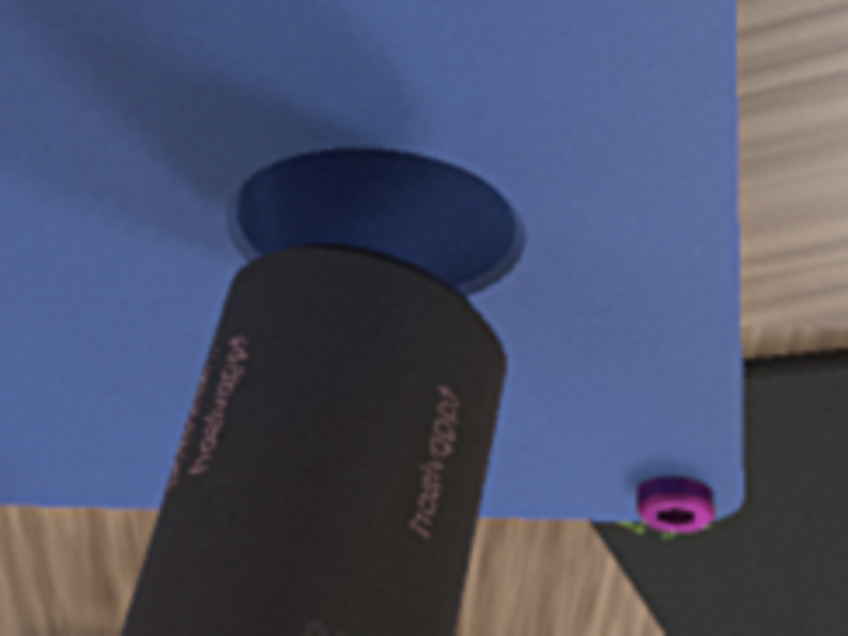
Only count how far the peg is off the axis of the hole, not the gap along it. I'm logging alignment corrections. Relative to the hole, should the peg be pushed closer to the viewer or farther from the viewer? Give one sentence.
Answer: It should be pushed closer to the viewer.
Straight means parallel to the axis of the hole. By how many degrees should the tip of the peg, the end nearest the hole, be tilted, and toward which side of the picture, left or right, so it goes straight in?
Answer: 10.8° to the left
